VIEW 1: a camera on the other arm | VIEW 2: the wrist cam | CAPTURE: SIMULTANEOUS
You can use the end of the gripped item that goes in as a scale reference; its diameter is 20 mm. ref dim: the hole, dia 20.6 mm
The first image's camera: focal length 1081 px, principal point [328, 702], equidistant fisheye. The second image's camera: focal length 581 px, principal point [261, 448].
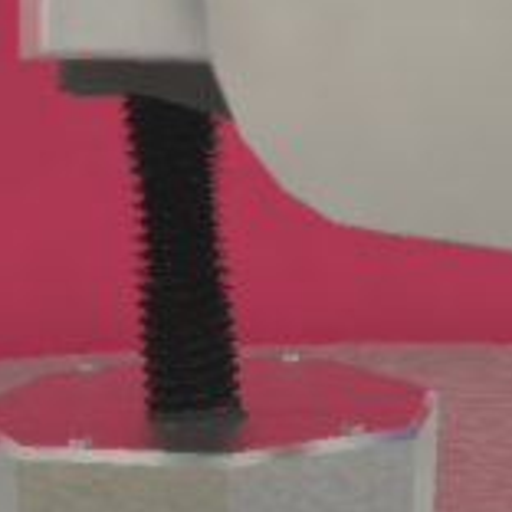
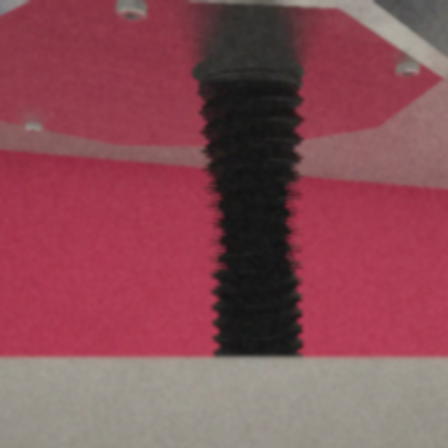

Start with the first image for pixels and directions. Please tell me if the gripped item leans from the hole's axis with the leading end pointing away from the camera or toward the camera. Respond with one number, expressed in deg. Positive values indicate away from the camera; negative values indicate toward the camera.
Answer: -3

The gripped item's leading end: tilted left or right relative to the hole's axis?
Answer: Right

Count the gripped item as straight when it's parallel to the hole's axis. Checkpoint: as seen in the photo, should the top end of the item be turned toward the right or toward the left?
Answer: right
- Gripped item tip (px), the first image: [193, 411]
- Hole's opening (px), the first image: [197, 416]
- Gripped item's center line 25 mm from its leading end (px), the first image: [183, 285]
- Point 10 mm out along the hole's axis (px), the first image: [196, 366]
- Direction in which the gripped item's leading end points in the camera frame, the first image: [0.05, 0.90, 0.44]
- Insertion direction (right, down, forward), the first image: [-0.01, 0.88, 0.48]
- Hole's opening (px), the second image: [248, 74]
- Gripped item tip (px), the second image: [250, 80]
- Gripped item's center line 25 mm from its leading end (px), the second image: [254, 227]
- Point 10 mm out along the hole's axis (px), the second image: [248, 135]
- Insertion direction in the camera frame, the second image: [-0.01, -0.96, -0.29]
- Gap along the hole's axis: 0.8 mm
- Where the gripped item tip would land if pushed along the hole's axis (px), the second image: [250, 75]
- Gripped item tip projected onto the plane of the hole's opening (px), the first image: [193, 415]

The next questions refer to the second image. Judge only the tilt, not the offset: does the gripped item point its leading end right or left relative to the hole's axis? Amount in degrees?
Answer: 1 degree left

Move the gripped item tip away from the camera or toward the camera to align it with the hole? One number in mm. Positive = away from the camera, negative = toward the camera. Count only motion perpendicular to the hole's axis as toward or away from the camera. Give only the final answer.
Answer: -0.9
